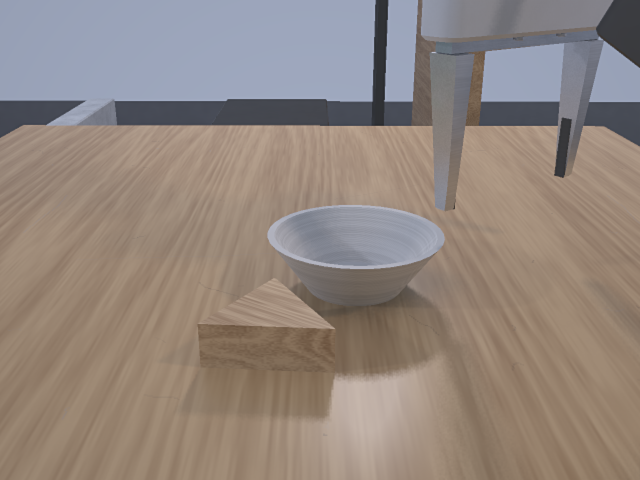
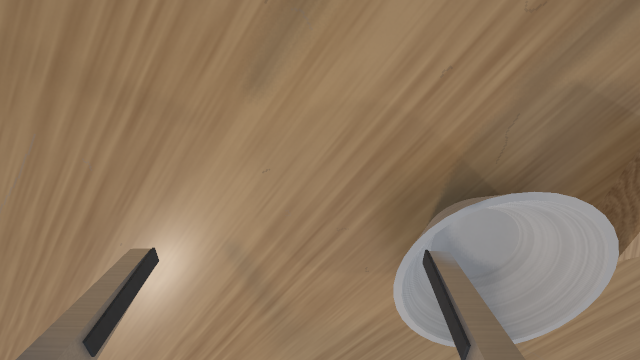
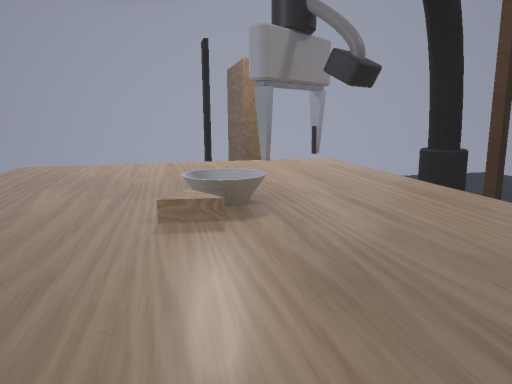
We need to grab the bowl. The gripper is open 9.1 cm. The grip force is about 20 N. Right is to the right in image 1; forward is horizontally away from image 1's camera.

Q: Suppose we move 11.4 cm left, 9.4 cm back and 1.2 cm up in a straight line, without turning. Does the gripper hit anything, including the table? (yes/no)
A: no
